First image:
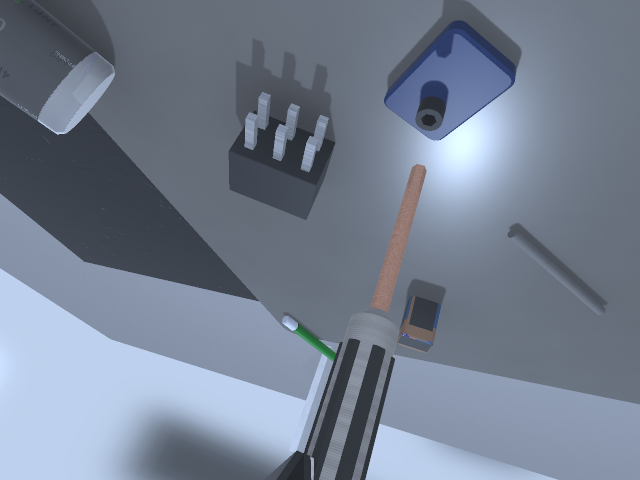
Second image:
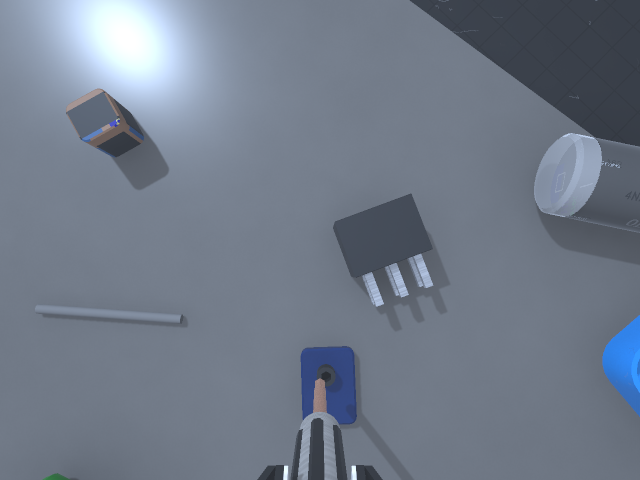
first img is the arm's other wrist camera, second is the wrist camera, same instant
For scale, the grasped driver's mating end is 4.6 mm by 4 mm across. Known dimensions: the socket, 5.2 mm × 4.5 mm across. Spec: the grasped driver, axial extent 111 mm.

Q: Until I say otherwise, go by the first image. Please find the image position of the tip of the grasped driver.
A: [419, 168]
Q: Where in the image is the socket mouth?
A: [428, 120]
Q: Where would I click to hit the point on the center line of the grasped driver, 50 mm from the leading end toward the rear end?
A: [378, 312]
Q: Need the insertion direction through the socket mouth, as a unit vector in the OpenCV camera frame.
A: [0.33, -0.80, 0.50]
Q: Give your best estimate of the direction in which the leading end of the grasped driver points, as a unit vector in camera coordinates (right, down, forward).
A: [0.33, -0.80, 0.50]
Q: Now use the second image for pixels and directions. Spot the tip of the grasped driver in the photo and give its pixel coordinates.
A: [319, 383]
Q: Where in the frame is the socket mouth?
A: [326, 376]
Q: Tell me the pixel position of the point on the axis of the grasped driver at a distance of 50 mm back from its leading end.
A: [319, 428]
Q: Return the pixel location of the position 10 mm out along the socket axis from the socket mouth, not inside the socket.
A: [326, 382]
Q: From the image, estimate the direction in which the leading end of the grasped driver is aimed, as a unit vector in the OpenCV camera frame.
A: [0.00, 0.07, 1.00]
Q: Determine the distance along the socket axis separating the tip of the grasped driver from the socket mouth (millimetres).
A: 18.6 mm
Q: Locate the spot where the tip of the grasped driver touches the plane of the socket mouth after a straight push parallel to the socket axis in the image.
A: [319, 372]
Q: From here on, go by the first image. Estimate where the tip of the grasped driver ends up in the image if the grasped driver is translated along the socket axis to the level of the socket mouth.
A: [431, 128]
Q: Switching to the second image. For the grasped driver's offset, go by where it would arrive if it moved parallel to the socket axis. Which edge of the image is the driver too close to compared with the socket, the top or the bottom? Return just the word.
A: top
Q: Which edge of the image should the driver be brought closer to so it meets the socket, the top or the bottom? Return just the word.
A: bottom
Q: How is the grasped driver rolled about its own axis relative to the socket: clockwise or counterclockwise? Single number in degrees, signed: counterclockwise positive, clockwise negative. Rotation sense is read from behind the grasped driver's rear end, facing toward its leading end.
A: -2
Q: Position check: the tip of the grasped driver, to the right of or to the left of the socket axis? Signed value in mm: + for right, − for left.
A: -2.9
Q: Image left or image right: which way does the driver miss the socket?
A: Image left
